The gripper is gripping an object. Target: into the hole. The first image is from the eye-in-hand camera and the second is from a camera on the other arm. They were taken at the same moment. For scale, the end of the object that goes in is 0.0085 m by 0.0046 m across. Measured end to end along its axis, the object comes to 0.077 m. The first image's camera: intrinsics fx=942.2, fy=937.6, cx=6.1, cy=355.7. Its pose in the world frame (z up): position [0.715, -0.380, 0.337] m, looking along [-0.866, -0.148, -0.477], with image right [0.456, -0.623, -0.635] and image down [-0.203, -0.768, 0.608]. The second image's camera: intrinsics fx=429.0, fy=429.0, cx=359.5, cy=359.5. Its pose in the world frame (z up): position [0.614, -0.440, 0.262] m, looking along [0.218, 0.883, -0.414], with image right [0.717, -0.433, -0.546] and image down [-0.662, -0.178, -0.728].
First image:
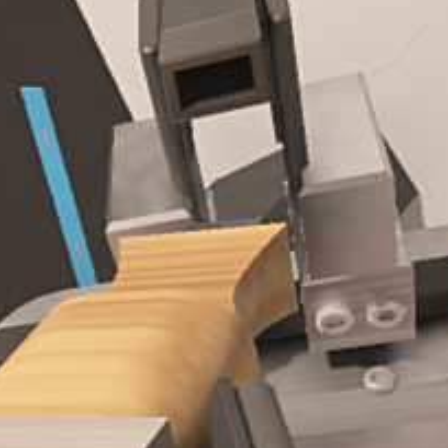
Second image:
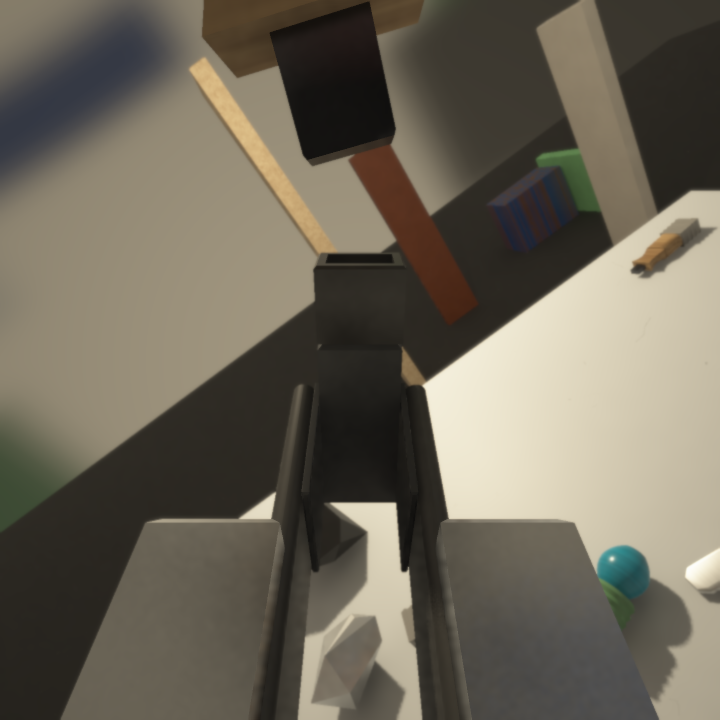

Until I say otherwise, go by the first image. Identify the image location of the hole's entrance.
[214, 83]

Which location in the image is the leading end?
[229, 238]

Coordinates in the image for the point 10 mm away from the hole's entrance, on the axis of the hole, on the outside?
[216, 116]

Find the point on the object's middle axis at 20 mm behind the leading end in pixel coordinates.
[179, 314]

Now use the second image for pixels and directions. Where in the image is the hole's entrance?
[360, 258]

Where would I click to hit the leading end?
[350, 151]

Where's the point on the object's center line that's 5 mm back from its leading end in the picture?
[336, 92]

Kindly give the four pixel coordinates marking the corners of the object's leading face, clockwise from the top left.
[306, 160], [394, 135], [391, 143], [312, 166]

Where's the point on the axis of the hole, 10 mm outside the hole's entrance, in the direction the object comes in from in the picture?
[360, 178]

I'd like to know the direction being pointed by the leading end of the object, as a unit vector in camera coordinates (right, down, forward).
[0.25, 0.92, 0.29]

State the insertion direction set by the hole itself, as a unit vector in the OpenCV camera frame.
[0.00, 0.89, 0.45]

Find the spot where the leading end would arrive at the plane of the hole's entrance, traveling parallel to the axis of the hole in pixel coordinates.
[352, 289]

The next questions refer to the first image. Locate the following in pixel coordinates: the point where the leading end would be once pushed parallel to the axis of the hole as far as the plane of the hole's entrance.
[226, 187]

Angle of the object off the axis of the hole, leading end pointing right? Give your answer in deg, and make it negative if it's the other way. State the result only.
15

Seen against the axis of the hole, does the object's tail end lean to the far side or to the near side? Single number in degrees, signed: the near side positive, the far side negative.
8

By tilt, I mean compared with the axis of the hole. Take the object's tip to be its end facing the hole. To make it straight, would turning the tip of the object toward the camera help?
Yes

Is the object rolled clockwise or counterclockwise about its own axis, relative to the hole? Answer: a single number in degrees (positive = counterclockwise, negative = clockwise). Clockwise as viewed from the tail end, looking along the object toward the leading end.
1

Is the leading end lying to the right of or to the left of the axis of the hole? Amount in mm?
1 mm right

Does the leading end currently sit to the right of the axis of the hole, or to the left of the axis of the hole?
Right

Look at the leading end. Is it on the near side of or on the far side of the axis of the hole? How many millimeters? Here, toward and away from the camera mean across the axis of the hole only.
14 mm to the far side
